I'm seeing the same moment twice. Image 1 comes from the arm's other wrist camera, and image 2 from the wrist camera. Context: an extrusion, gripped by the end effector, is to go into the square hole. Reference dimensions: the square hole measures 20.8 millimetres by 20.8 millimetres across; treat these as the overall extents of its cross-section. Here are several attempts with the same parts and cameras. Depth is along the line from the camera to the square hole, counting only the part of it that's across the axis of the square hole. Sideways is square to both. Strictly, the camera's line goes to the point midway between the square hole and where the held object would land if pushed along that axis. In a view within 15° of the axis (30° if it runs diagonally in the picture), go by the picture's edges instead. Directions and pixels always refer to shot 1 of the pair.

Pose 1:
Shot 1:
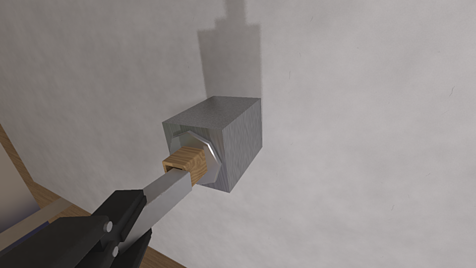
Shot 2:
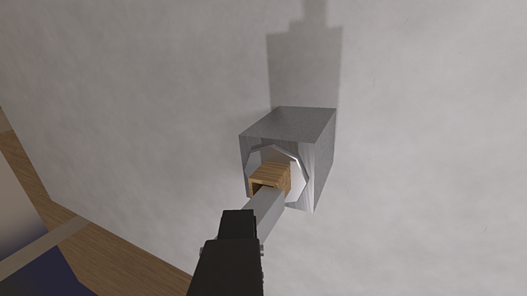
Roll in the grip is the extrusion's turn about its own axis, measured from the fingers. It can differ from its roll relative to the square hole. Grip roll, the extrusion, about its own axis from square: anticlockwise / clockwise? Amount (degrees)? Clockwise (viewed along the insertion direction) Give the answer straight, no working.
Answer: Anticlockwise, 1°
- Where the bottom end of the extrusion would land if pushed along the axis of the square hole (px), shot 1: (184,177)
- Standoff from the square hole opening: 0.25 cm

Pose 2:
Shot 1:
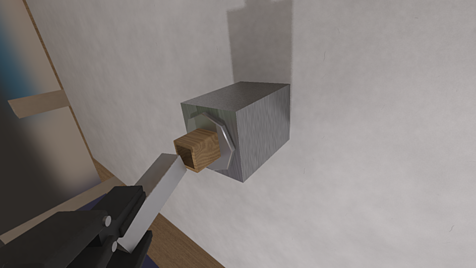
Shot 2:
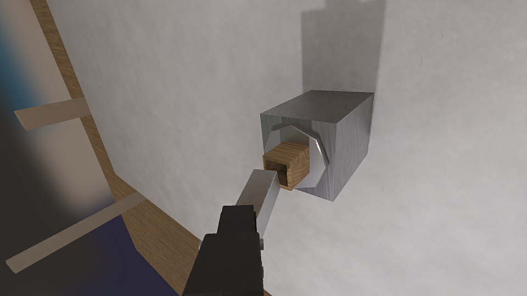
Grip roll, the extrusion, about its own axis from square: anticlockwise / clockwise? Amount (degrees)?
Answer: Anticlockwise, 4°
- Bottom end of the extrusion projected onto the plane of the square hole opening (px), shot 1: (184,156)
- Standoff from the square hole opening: 1.08 cm

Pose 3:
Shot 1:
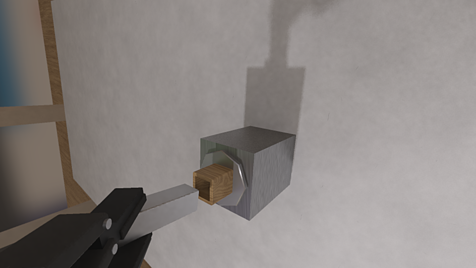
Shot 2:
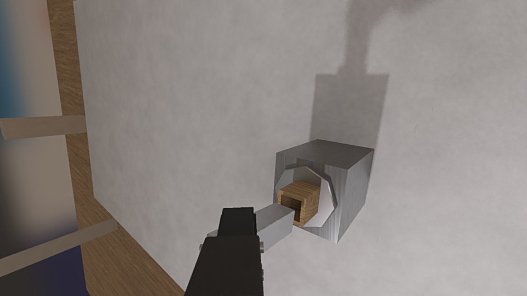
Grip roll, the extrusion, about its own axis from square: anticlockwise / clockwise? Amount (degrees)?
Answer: 0°
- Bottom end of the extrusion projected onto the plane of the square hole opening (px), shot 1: (204,189)
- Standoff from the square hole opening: 1.78 cm
